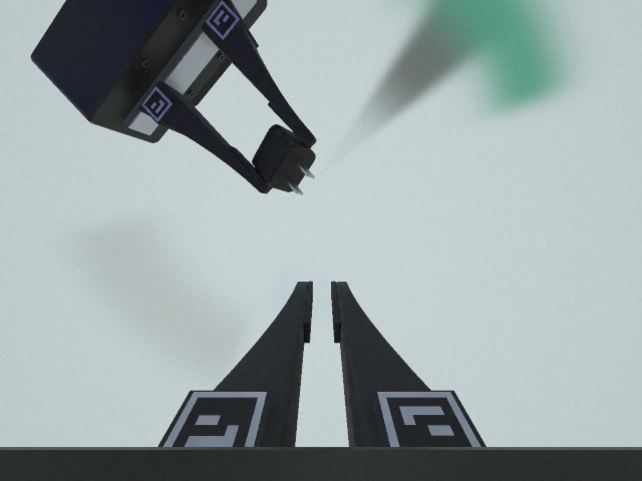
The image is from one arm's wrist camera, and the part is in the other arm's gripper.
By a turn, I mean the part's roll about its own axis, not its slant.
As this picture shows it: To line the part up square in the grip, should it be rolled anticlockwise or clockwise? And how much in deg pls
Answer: Clockwise, 15°

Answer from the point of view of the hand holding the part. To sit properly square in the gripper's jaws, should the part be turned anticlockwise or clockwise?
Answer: Anticlockwise

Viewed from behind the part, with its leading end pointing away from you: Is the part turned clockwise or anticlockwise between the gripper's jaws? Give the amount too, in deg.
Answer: Clockwise, 15°

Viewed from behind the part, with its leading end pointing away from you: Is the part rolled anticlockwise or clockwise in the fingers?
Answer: Clockwise

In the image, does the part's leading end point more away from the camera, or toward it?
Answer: Toward
